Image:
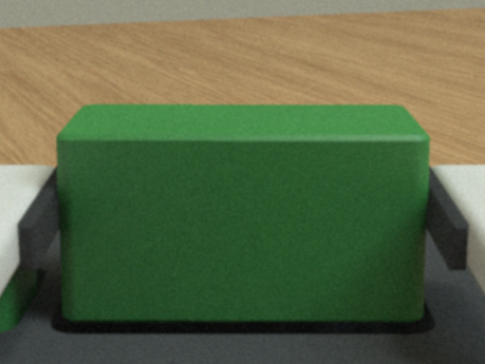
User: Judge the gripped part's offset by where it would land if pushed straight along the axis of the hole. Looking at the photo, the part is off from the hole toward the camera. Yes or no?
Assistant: No
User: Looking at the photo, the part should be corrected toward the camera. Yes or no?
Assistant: Yes
